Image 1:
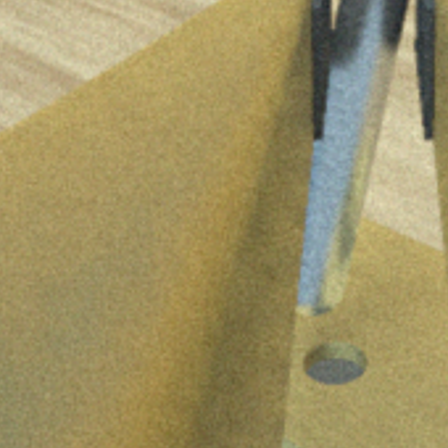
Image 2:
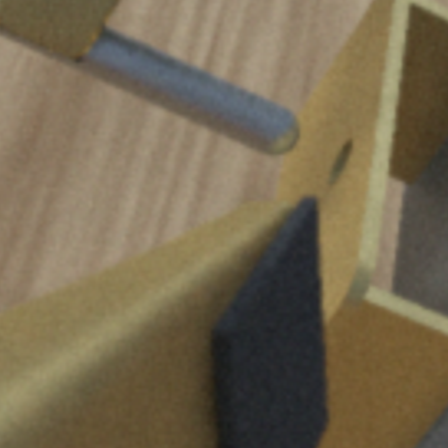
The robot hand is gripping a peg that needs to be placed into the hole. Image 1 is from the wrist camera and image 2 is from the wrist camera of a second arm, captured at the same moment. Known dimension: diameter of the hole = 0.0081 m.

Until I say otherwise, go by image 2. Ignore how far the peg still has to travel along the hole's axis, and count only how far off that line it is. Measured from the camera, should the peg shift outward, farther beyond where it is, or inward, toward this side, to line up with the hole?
Outward

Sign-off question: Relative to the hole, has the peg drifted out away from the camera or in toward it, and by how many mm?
In toward the camera, 3.2 mm

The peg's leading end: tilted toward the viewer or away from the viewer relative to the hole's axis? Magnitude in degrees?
toward, 11.5 degrees
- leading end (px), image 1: [307, 308]
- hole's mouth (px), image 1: [335, 362]
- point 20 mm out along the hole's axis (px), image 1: [333, 220]
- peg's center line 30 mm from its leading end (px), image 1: [355, 87]
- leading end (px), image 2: [297, 141]
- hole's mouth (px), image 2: [340, 162]
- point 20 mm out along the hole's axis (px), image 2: [218, 107]
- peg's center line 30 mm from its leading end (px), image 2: [107, 55]
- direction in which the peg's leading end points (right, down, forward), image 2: [0.89, 0.41, 0.17]
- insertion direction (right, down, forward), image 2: [0.84, 0.40, 0.37]
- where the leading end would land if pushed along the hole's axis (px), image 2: [345, 162]
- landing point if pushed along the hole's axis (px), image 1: [308, 363]

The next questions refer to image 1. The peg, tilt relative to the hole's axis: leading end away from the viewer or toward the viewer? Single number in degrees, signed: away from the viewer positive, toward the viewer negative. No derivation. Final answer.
1.3
